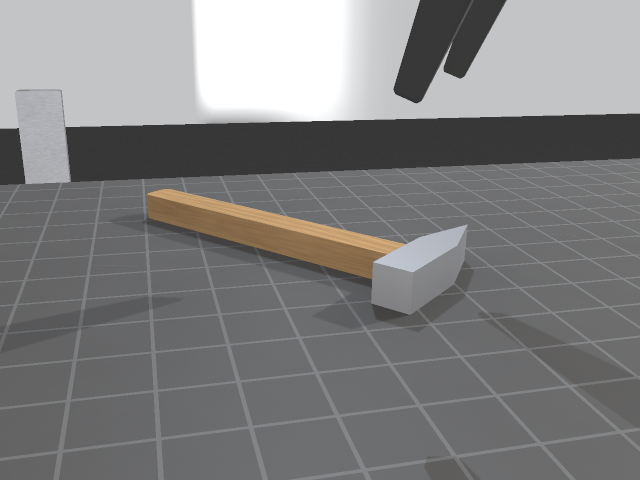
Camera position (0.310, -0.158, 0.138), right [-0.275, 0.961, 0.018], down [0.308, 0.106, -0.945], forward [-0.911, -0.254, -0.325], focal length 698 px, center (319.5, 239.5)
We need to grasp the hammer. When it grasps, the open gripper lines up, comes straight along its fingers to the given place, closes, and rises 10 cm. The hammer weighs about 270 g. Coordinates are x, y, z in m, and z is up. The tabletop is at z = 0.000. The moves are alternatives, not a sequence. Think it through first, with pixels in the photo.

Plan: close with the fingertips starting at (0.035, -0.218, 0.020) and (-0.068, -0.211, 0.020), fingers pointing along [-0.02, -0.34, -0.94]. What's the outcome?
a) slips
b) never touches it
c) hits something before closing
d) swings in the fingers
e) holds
Open fingertips: (357, 287) and (410, 221)
Their height above the table: 0.020 m
Way in: clear.
The fingers overlap it by 0.004 m from their tips.
They meet a corner or a slope.
That's too steep for friction to hold.
Answer: a

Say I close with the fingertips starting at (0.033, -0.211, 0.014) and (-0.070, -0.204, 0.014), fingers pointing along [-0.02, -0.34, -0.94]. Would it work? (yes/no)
Open fingertips: (372, 301) and (422, 232)
Their height above the table: 0.014 m
Way in: clear.
The fingers overlap it by 0.011 m from their tips.
Width at the pads: 0.056 m
Once gripped, the pads press on it about 20° from head-on.
Weight: about 270 g
Center of mass: (400, 262)
The pads can hold that.
Answer: yes

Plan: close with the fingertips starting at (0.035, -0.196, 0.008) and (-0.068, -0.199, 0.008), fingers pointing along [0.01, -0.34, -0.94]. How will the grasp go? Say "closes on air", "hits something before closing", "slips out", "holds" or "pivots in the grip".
Open fingertips: (406, 318) and (430, 243)
Their height above the table: 0.008 m
Way in: clear.
The fingers overlap it by 0.016 m from their tips.
Width at the pads: 0.057 m
Once gripped, the pads press on it about 15° from head-on.
Weight: about 270 g
Center of mass: (400, 262)
The pads can hold that.
Answer: holds

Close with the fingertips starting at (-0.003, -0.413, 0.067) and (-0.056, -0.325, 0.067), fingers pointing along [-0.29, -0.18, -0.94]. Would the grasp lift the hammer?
Open fingertips: (19, 133) and (213, 128)
Their height above the table: 0.067 m
Way in: clear.
Between the pads: nothing. They close 0.053 m short of it.
Answer: No

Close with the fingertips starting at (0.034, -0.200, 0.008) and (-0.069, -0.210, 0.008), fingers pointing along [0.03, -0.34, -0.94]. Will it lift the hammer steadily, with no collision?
Open fingertips: (396, 315) and (410, 240)
Their height above the table: 0.008 m
Way in: clear.
The fingers overlap it by 0.016 m from their tips.
Width at the pads: 0.057 m
Once gripped, the pads press on it about 15° from head-on.
Weight: about 270 g
Center of mass: (400, 262)
The pads can hold that.
Answer: Yes.
